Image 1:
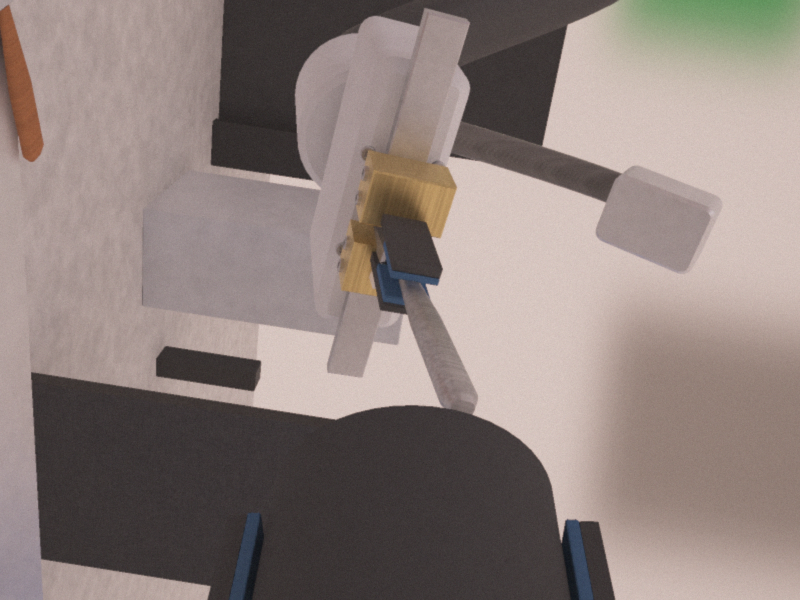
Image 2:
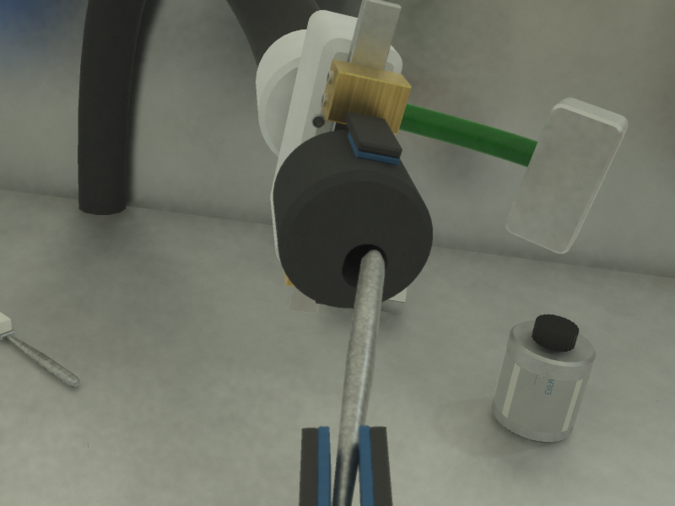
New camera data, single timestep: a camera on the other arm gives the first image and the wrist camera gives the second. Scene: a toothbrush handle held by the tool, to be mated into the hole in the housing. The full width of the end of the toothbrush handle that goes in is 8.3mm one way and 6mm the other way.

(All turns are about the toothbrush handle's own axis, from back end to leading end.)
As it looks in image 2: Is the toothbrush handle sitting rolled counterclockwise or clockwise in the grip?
Counterclockwise
